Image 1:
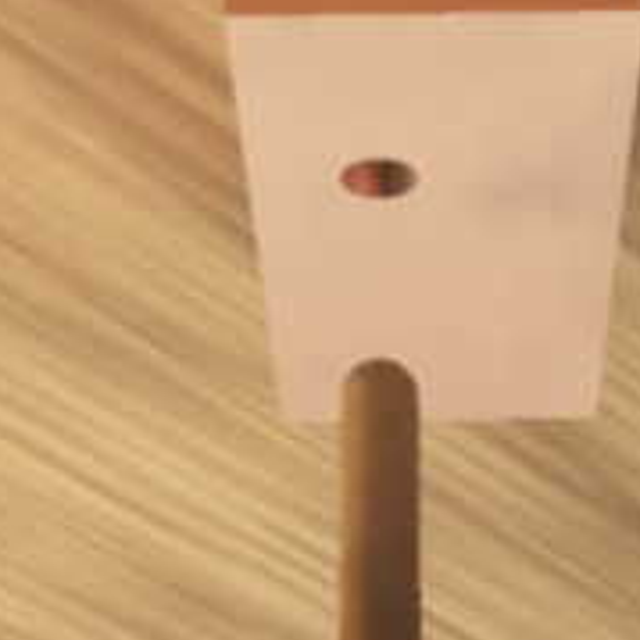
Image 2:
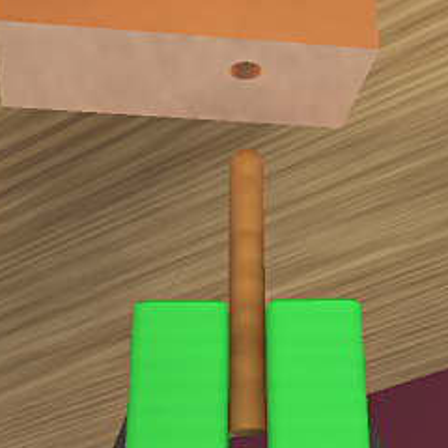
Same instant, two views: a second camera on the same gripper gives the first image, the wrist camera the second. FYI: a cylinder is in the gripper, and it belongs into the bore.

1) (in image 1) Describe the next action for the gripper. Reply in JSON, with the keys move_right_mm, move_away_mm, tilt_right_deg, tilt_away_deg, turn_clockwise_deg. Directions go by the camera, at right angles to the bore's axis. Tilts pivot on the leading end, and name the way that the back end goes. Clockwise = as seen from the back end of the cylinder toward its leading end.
{"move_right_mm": 0.0, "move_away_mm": 0.0, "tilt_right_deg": 0, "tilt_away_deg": 0, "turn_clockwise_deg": 0}
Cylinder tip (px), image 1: [379, 362]
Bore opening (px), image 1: [379, 178]
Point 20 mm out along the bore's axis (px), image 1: [379, 492]
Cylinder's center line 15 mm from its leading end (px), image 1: [379, 617]
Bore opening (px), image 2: [245, 70]
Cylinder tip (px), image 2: [245, 149]
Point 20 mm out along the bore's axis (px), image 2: [246, 205]
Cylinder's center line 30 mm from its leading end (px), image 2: [247, 383]
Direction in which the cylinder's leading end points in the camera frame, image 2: [-0.01, -0.86, 0.52]
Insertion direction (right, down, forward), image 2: [-0.01, -0.86, 0.52]
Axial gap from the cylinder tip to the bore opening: 12.1 mm
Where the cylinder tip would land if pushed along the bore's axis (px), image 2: [245, 70]
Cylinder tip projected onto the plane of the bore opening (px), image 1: [379, 179]

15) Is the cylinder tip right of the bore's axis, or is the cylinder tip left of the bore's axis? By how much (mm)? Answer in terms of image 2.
0.0 mm
